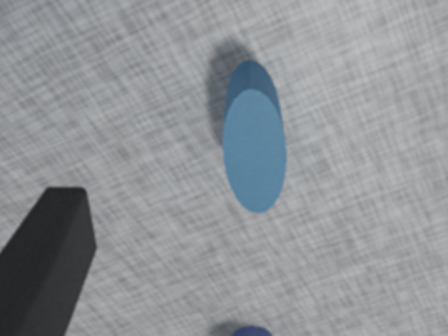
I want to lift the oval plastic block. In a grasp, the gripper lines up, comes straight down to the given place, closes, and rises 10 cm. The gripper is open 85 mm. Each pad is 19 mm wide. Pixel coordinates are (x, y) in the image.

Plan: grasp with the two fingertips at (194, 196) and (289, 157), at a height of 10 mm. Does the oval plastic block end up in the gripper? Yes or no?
No
